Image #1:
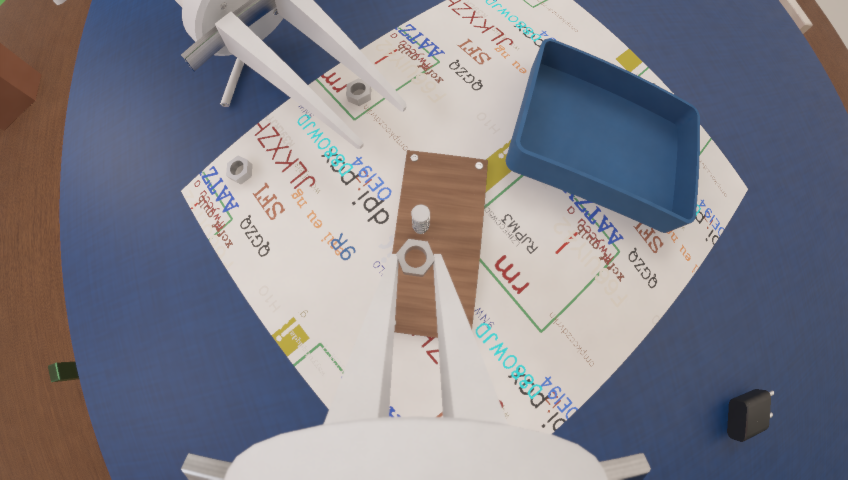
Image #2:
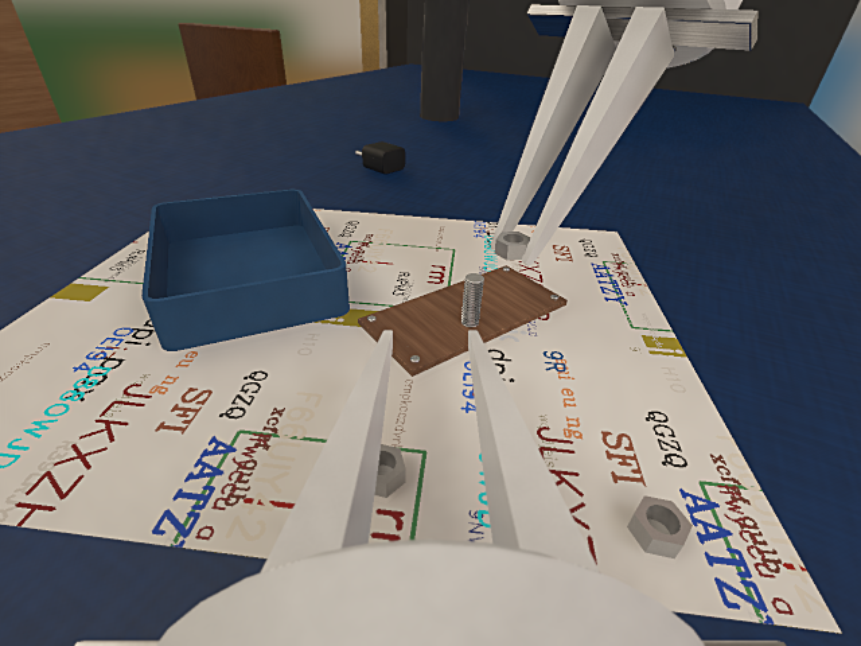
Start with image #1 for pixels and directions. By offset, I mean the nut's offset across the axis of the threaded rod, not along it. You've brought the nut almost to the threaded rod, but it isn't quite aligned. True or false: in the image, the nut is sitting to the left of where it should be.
True

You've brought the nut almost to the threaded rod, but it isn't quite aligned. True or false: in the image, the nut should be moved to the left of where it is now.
False

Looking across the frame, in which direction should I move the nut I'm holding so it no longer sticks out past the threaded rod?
To the right.

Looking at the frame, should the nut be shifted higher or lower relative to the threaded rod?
Higher

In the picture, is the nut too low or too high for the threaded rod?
It's too low in the picture.

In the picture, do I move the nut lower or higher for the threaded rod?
Move it higher in the picture.
